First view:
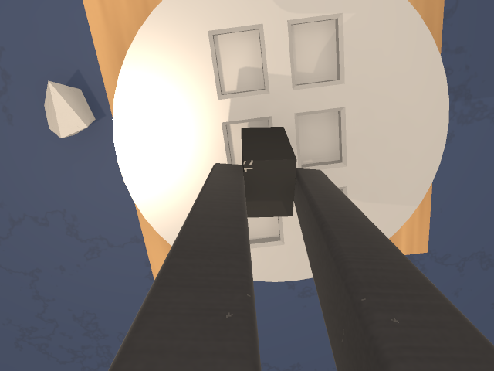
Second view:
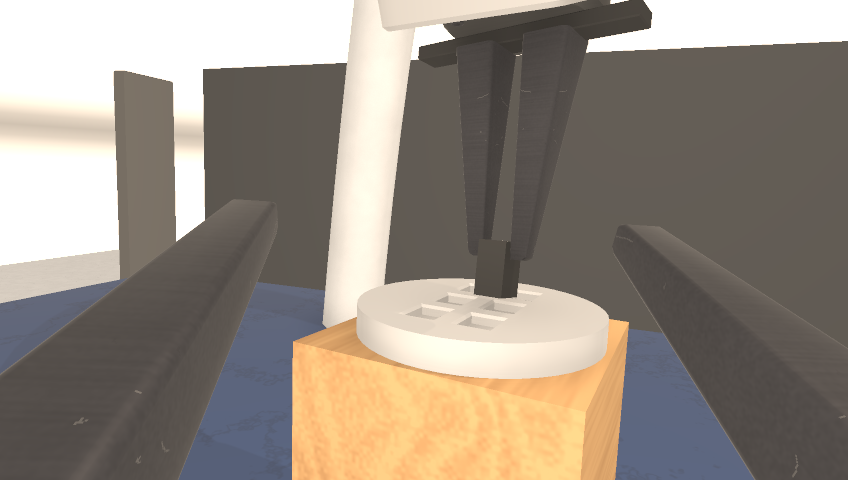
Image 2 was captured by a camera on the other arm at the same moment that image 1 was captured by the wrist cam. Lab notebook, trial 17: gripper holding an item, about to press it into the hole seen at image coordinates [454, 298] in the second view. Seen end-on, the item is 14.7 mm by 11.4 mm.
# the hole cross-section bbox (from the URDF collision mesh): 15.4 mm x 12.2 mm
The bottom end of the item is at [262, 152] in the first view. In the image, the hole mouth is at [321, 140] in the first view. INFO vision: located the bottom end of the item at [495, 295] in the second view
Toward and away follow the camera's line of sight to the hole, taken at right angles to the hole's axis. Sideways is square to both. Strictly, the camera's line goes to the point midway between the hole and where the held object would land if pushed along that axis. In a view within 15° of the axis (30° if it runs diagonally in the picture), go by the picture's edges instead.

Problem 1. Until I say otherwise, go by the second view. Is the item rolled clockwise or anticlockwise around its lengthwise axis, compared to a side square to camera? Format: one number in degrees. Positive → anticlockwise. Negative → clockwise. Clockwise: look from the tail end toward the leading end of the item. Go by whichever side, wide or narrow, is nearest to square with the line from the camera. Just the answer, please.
-25.3
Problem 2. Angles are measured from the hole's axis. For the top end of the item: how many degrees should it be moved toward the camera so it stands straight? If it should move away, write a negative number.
+7.7°
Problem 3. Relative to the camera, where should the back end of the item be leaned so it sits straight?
Toward the camera
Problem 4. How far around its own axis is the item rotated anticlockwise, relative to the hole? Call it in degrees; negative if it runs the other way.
-6.5
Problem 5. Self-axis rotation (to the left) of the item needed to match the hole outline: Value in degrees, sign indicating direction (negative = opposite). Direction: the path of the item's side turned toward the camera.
-6.5
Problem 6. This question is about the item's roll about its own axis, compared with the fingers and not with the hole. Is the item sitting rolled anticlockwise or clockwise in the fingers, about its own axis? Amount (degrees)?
anticlockwise, 5.4°
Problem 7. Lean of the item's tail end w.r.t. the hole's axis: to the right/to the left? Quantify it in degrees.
right, 2.6°
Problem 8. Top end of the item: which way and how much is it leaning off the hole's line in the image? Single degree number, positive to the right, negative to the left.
2.6°
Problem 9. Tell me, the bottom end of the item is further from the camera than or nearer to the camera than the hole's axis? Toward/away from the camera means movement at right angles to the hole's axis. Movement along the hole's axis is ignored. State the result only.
nearer
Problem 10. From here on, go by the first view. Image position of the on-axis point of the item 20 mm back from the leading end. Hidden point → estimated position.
[268, 186]
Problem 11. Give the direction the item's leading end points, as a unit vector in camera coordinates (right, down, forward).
[-0.04, -0.47, 0.88]
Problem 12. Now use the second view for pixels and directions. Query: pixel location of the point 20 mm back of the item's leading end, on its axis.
[500, 244]
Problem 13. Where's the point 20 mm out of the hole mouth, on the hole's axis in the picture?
[456, 249]
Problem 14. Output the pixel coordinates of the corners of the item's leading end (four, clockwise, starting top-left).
[473, 294], [490, 293], [516, 297], [500, 298]
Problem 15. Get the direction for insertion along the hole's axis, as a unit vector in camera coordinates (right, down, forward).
[-0.04, 0.99, 0.12]
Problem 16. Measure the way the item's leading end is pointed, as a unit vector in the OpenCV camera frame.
[-0.10, 1.00, -0.01]
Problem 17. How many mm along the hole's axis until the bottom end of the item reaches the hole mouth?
3.6 mm
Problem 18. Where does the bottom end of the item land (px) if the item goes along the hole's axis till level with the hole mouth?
[495, 304]
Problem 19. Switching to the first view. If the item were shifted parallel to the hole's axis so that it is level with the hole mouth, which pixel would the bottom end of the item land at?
[261, 148]
